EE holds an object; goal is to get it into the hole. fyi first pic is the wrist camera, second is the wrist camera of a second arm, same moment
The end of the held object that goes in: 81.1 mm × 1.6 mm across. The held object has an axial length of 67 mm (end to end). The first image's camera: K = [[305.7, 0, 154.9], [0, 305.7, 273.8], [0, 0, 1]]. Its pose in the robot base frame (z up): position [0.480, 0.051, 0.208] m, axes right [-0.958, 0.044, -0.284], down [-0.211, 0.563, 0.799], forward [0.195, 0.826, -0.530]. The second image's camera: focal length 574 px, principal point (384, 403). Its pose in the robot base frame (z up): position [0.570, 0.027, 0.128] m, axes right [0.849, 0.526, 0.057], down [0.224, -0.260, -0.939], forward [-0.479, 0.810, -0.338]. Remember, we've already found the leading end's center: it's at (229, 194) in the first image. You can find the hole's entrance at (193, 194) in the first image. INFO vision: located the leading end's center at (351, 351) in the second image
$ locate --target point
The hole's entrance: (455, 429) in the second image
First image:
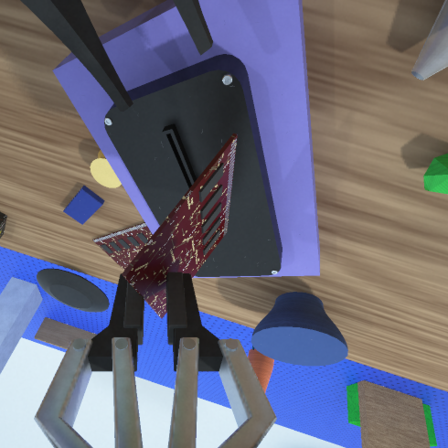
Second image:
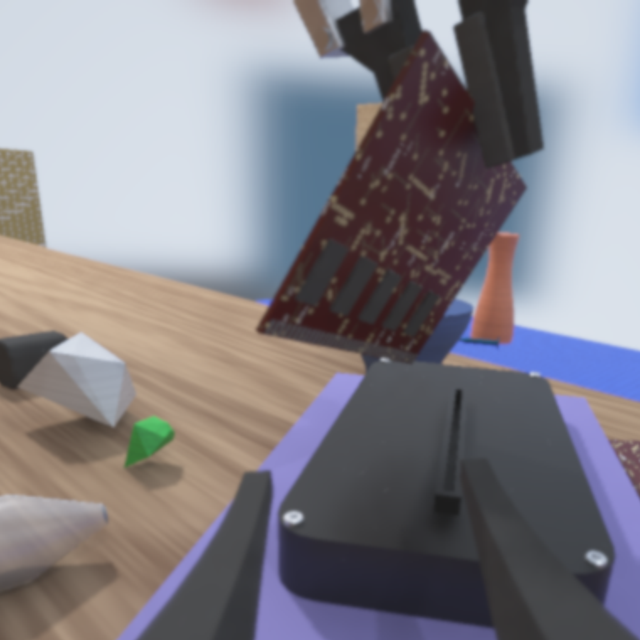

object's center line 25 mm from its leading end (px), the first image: (200, 233)
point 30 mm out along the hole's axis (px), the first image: (182, 229)
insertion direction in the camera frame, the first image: [0.28, -0.80, 0.53]
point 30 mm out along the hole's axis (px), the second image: (465, 334)
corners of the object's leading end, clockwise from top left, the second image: (260, 331), (406, 361), (409, 364), (264, 335)
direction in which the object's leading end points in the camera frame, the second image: [-0.53, 0.81, 0.24]
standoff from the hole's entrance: 25.9 mm
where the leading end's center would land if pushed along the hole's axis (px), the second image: (347, 437)
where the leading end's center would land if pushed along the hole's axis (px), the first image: (237, 162)
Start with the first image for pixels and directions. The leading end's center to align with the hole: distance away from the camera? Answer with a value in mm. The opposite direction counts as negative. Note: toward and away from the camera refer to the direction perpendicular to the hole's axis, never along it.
28.6
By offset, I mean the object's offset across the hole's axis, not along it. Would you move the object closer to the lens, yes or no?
No
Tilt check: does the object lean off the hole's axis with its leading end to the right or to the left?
right
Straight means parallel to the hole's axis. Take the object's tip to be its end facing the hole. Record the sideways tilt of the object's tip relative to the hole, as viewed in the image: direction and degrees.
Right, 20°
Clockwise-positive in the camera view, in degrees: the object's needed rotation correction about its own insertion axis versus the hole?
-24°
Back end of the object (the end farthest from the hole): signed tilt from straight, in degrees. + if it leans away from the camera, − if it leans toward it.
21°
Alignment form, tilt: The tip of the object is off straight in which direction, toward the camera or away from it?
The tip is off straight by 21° toward the camera.
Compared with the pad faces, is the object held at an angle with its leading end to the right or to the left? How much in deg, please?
37° right
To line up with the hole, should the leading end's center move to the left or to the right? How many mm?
19.0 mm left
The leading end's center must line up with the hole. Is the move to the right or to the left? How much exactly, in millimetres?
19.0 mm left
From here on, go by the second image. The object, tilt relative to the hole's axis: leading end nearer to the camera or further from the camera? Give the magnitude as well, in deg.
5° nearer
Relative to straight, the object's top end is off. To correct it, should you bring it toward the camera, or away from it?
toward
